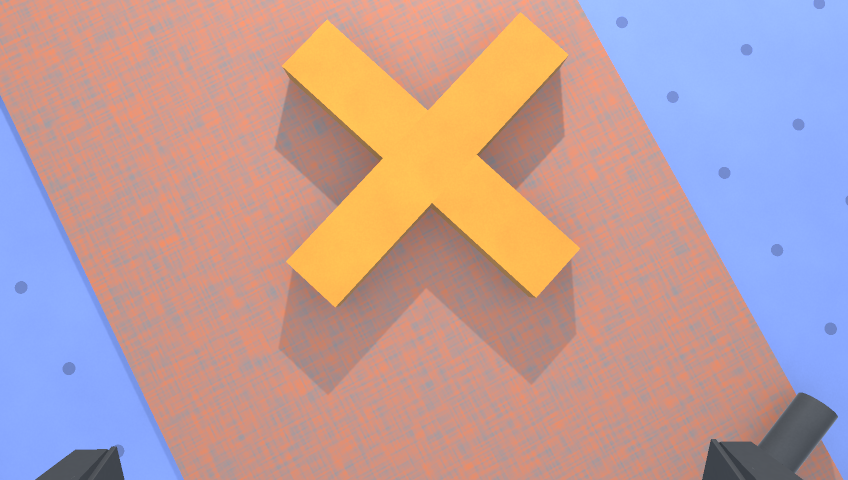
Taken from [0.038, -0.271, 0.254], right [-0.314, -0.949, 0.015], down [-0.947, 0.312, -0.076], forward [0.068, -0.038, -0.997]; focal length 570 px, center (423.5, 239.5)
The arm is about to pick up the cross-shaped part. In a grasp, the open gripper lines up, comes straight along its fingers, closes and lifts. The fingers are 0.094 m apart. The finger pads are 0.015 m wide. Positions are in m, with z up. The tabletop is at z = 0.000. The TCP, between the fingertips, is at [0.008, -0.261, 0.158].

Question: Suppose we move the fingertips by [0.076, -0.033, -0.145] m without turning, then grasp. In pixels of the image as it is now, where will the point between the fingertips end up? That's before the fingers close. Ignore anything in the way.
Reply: [434, 163]

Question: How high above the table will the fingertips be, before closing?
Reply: 0.014 m

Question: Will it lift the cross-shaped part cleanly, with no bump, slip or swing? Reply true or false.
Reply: false

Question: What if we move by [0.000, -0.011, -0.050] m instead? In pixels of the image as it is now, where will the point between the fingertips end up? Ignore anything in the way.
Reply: [458, 397]

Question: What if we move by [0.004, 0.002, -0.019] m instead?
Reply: [399, 429]
